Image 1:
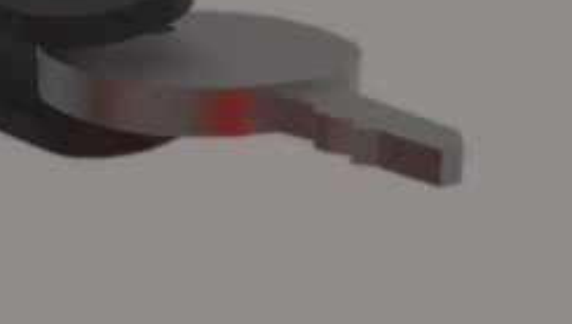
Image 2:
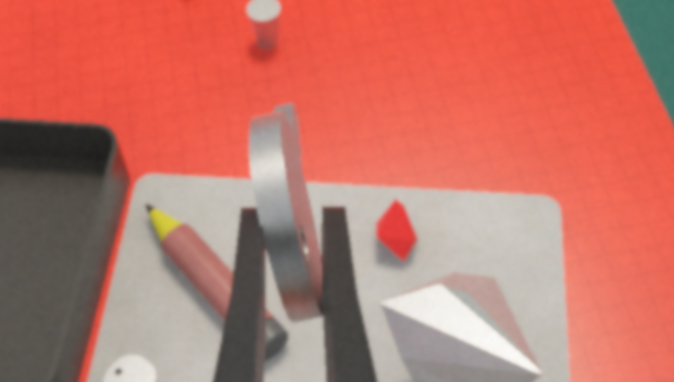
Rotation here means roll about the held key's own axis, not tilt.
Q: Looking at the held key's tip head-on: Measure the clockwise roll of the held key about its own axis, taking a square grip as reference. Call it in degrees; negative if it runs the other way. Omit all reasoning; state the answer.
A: 13
